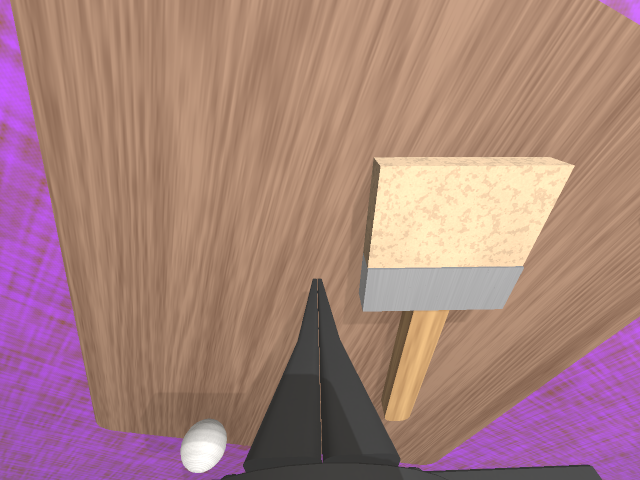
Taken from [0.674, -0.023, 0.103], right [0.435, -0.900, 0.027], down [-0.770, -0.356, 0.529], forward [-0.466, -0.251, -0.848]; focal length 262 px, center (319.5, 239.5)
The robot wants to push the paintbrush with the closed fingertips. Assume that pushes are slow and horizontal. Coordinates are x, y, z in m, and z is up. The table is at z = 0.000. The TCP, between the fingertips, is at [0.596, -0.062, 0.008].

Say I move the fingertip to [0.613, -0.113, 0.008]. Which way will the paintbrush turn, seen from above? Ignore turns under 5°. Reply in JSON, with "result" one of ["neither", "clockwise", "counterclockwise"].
{"result": "neither"}

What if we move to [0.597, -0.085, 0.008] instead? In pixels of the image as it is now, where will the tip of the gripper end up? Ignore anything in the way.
[360, 302]
